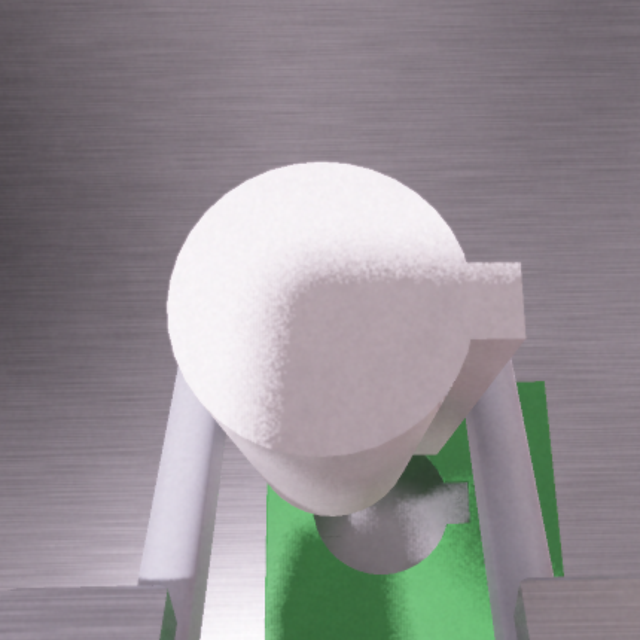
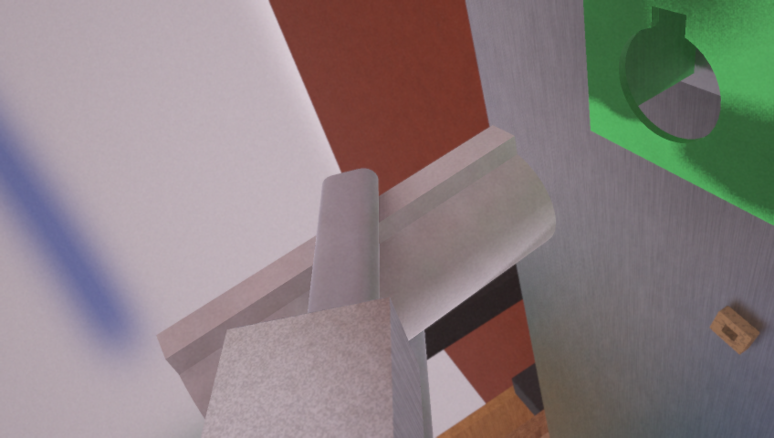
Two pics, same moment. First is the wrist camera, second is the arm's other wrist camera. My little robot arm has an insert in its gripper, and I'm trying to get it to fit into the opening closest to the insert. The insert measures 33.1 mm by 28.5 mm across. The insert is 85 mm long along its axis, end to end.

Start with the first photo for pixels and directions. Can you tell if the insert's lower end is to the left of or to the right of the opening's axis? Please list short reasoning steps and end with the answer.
Tip at [332, 435], opening at [381, 503]
Gap along the axis ≈ 44.0 mm
Pushed straight in, it lands at [338, 482]
Its miss has a component of 42.3 px to the left
Scale that way ≈ 4.46 px/mm
Offset = 42.3 / 4.46 = 9.5 mm
Answer: left
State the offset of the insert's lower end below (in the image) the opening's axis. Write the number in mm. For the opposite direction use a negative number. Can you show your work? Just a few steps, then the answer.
Tip at [332, 435], opening at [381, 503]
Gap along the axis ≈ 44.0 mm
Pushed straight in, it lands at [338, 482]
Its miss has a component of 21.0 px toward the top of the picture
Scale that way ≈ 4.48 px/mm
Offset = 21.0 / 4.48 = 4.7 mm
Answer: -4.7
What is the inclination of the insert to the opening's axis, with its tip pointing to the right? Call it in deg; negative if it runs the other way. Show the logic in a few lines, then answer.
Tip at [332, 435]
50 mm back along its center line: [327, 378]
If it were straight, that would be at [319, 343]
The difference has a component of 8.4 px to the right
At about 7.7 px/mm, that's 8.4 / 7.7 = 1.1 mm
Its tail end leans asin(1.1 / 50) = 1° that way, so its tip points to the left
Answer: -1
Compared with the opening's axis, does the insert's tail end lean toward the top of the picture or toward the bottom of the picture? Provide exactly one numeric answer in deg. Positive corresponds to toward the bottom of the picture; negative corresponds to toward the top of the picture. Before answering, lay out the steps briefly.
Tip at [332, 435]
50 mm back along its center line: [327, 378]
If it were straight, that would be at [319, 343]
The difference has a component of 35.1 px toward the bottom of the picture
At about 7.32 px/mm, that's 35.1 / 7.32 = 4.8 mm
Its tail end leans asin(4.8 / 50) = 6° that way, so its tip points toward the top of the picture
Answer: 6
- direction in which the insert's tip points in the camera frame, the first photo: [-0.02, 0.29, 0.96]
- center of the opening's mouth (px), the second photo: [665, 87]
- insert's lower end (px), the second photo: [513, 193]
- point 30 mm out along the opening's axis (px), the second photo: [568, 144]
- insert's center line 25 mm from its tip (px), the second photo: [433, 246]
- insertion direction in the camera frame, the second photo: [0.85, -0.49, 0.19]
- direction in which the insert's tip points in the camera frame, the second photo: [0.81, -0.52, 0.27]
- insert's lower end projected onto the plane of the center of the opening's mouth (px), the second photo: [648, 112]
